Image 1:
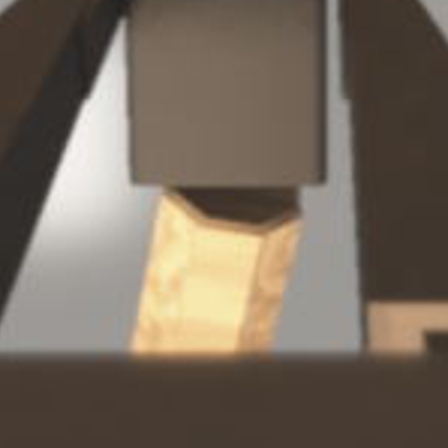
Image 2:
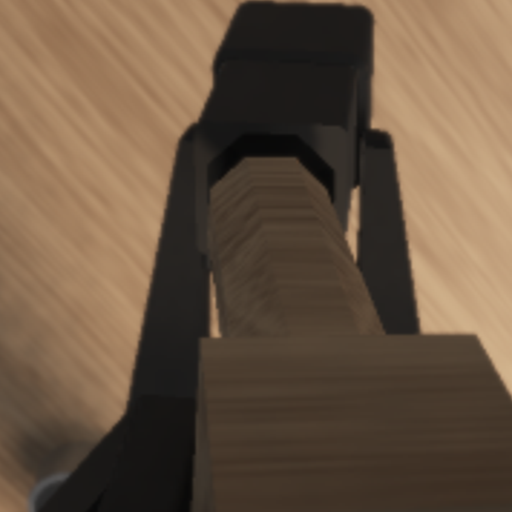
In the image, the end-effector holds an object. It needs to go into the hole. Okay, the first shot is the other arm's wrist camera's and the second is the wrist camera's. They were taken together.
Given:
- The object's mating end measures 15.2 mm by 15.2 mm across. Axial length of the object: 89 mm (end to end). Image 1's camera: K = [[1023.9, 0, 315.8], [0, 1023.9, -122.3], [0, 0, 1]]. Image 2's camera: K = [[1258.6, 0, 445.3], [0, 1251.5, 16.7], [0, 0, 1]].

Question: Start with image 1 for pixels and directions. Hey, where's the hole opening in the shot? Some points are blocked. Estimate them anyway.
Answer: (235, 145)
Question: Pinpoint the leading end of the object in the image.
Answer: (235, 183)
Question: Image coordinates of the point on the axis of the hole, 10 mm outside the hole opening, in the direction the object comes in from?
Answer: (236, 230)
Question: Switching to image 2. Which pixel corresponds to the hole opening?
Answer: (270, 191)
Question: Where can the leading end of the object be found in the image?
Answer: (266, 210)
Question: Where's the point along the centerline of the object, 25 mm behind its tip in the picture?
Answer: (286, 284)
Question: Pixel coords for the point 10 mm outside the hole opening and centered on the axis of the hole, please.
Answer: (260, 227)
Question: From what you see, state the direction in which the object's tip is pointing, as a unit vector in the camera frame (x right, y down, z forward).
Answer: [-0.22, -0.19, 0.96]
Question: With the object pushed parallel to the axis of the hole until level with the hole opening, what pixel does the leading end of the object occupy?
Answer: (270, 195)
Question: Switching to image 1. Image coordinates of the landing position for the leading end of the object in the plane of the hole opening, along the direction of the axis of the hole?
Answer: (234, 147)
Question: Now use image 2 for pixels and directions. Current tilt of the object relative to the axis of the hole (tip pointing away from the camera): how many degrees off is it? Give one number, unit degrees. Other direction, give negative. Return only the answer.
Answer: 11
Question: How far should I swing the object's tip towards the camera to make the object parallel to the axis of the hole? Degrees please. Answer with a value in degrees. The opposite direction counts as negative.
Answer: 11
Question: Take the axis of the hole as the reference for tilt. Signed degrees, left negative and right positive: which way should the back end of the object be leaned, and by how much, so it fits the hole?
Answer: -10°
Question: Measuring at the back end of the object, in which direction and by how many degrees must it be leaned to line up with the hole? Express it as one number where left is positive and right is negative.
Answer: +10°
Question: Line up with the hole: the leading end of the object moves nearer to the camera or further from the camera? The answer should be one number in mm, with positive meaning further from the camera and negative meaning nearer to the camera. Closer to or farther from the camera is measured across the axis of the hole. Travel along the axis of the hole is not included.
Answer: -1
